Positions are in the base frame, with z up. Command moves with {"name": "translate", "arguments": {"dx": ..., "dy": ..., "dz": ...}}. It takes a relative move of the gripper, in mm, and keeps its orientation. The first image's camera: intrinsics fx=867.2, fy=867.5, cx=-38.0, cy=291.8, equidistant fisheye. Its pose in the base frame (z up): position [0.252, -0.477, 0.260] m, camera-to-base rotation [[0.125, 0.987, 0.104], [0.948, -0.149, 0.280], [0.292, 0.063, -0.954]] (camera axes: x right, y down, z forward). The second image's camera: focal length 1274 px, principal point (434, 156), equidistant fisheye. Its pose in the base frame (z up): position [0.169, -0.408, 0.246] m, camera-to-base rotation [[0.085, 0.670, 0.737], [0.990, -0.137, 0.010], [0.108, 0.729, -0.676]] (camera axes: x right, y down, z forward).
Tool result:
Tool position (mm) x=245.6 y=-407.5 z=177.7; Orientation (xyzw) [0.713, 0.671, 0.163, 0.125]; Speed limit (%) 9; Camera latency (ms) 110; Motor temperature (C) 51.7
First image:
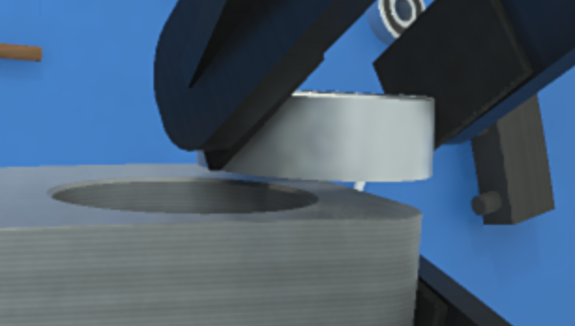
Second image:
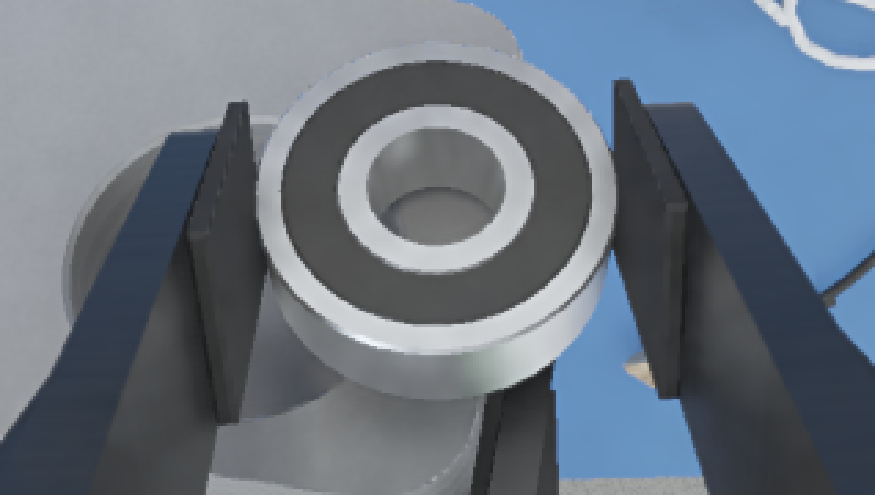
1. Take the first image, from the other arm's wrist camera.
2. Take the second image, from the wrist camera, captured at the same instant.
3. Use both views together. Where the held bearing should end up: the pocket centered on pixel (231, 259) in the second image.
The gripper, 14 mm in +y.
{"name": "translate", "arguments": {"dx": 0.0, "dy": 14.0, "dz": 0.0}}
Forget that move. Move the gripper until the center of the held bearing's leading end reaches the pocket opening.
{"name": "translate", "arguments": {"dx": 1.3, "dy": -17.9, "dz": -2.2}}
